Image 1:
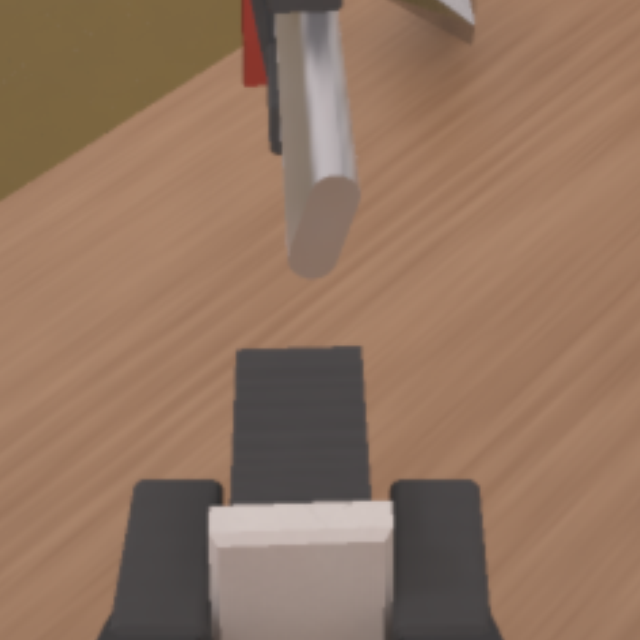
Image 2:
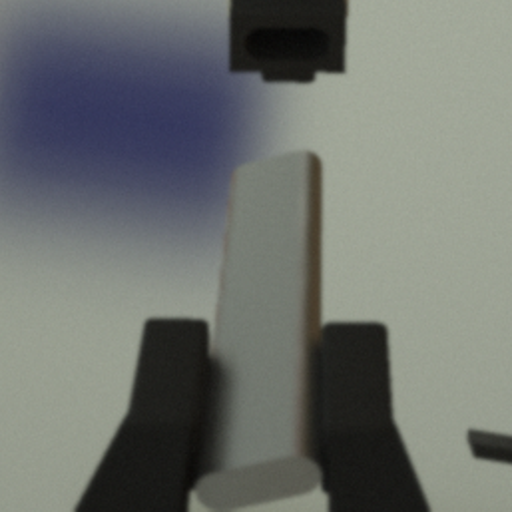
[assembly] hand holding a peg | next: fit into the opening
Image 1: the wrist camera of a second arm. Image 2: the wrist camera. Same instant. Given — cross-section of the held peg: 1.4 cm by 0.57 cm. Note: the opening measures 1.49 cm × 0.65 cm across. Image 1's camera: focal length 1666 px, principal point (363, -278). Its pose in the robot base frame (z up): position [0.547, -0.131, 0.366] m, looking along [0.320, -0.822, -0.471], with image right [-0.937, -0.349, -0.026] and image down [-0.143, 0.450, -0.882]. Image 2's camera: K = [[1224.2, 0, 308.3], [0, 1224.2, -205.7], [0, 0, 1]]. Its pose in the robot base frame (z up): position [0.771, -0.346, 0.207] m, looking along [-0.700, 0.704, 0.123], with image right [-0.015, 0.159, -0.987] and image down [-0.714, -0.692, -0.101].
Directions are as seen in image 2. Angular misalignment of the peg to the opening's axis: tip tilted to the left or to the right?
Right

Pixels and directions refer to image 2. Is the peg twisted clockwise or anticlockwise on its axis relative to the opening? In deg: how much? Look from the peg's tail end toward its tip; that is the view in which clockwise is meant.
Anticlockwise, 18°

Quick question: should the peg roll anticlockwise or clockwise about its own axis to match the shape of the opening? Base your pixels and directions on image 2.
Clockwise

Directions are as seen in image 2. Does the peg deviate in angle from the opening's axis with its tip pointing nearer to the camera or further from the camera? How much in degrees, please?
Further, 2°

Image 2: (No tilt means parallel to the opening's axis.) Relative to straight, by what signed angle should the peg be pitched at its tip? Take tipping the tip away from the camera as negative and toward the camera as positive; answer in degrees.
+2°

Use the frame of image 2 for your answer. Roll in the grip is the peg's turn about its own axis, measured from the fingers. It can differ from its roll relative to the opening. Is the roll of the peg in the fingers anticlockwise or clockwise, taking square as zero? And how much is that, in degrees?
Anticlockwise, 18°

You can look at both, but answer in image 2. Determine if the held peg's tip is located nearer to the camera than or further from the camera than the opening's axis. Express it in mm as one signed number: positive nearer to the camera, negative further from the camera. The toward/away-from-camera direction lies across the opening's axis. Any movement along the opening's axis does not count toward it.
-2.9

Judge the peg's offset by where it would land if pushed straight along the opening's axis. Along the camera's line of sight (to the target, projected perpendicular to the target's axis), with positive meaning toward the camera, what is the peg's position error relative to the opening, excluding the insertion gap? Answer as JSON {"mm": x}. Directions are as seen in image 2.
{"mm": -2.9}
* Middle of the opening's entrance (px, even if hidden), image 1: (300, 435)
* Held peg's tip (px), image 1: (323, 227)
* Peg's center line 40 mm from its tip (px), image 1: (307, 40)
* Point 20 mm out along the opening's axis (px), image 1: (298, 299)
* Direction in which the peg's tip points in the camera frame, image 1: [0.08, 0.34, -0.94]
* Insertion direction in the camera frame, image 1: [0.04, 0.32, -0.95]
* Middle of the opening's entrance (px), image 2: (287, 44)
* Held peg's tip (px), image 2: (276, 172)
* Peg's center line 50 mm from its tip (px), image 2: (259, 455)
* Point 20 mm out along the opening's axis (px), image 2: (287, 115)
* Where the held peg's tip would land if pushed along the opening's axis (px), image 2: (278, 58)
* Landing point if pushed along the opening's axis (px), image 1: (331, 421)

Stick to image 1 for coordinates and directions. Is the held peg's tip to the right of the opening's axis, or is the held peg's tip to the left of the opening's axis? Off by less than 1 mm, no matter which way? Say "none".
Right

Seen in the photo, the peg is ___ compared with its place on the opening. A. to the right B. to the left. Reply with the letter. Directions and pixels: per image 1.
A
